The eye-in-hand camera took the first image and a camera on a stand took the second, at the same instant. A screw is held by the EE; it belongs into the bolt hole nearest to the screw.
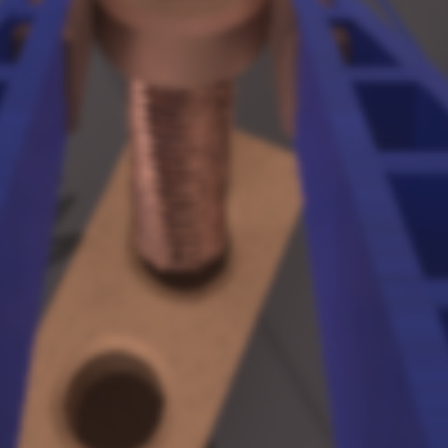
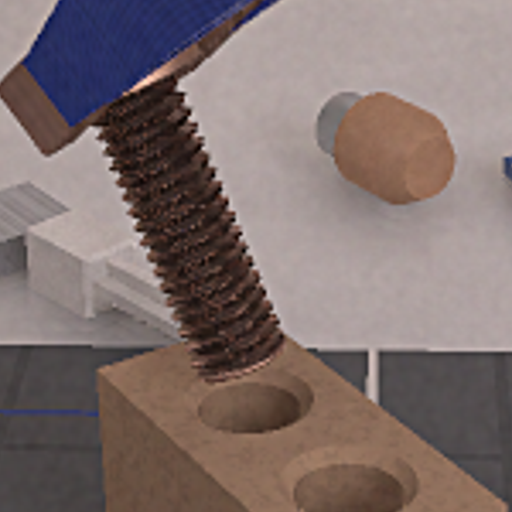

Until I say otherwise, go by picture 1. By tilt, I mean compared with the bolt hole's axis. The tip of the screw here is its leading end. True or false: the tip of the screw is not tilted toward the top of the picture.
True
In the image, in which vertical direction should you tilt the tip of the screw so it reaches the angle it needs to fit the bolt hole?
Up
